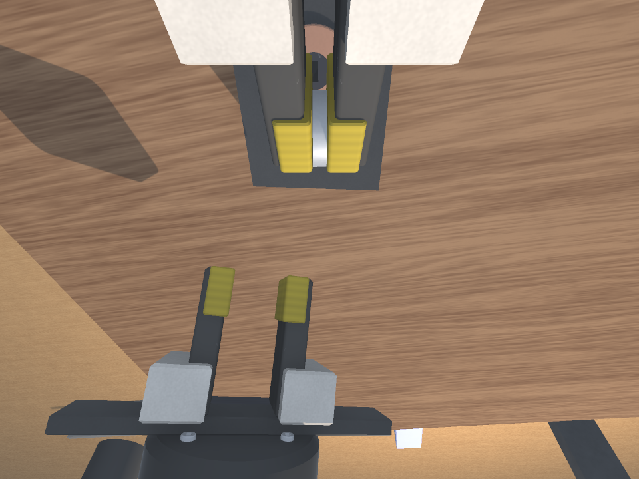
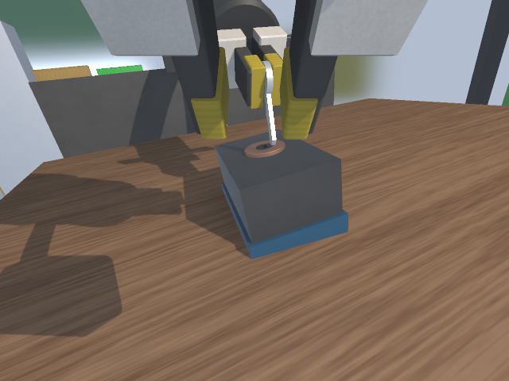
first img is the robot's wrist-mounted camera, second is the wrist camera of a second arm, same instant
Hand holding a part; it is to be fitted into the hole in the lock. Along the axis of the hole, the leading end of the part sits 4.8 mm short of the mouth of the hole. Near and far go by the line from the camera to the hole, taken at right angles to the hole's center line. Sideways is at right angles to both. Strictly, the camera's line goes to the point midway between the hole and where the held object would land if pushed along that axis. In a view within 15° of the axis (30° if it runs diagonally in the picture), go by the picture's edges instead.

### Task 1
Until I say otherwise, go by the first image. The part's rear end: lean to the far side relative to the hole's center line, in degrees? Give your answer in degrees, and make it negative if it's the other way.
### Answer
-17
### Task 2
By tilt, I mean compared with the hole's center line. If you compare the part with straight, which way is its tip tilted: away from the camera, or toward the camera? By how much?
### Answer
Away from the camera, 17 degrees
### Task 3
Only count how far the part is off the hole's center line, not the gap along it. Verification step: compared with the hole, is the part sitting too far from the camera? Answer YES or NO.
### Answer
YES
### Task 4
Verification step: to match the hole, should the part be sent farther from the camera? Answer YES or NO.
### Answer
NO
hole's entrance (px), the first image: x=313, y=71
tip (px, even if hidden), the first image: x=317, y=121
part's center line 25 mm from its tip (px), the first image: x=318, y=125
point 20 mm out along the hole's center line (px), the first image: x=306, y=84
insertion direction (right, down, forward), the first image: [0.10, -0.62, 0.78]
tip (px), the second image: x=273, y=144
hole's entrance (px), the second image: x=264, y=146
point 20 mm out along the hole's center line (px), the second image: x=259, y=118
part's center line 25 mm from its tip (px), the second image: x=268, y=105
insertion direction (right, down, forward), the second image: [0.19, 0.87, 0.45]
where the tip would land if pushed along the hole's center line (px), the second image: x=274, y=151
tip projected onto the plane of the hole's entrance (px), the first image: x=318, y=117
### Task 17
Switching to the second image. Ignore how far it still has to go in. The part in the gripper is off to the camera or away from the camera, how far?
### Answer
To the camera, 15.6 mm.
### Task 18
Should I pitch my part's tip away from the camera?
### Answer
Yes.
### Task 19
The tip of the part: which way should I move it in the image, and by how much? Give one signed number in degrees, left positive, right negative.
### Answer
-2°
